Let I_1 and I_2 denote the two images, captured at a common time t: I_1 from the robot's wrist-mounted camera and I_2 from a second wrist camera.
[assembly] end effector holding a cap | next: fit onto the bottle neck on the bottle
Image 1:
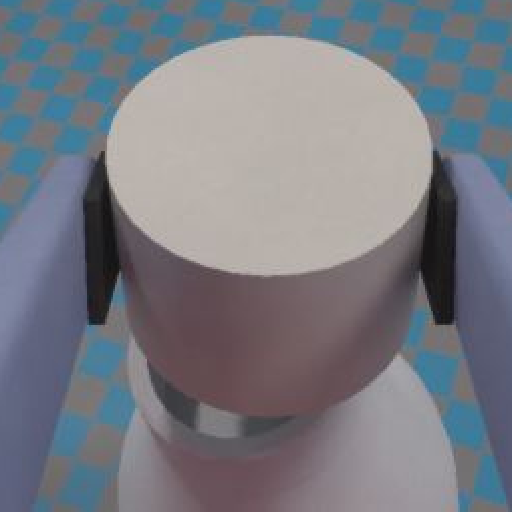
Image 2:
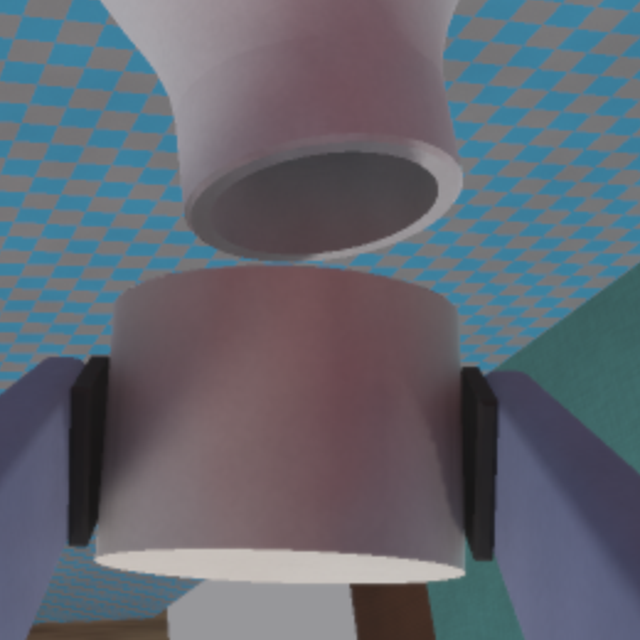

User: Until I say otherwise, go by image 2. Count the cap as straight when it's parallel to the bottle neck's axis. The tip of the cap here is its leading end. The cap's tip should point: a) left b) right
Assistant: a
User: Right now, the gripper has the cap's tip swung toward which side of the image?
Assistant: Right
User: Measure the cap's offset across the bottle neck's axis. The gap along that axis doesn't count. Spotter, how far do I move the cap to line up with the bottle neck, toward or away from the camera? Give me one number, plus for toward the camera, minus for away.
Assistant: +1 mm
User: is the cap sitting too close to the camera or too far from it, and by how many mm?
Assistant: too far from the camera, 1 mm
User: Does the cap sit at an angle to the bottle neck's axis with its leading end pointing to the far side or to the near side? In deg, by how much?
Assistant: near side, 6°
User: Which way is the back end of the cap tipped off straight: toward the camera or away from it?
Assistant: The back end is tipped away from the camera.
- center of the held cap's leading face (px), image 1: [269, 285]
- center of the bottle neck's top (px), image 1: [240, 343]
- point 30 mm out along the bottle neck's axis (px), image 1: [200, 226]
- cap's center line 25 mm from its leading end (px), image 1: [269, 156]
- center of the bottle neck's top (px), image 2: [324, 206]
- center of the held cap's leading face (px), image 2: [285, 313]
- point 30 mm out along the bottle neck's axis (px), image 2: [362, 461]
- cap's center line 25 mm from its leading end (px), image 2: [279, 543]
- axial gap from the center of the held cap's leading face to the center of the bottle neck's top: 12 mm
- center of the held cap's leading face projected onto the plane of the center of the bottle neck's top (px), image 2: [273, 219]
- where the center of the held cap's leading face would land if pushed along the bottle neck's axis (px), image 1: [281, 328]
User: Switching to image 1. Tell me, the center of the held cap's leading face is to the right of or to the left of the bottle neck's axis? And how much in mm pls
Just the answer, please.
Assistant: right, 6 mm
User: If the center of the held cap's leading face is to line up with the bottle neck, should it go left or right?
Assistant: left
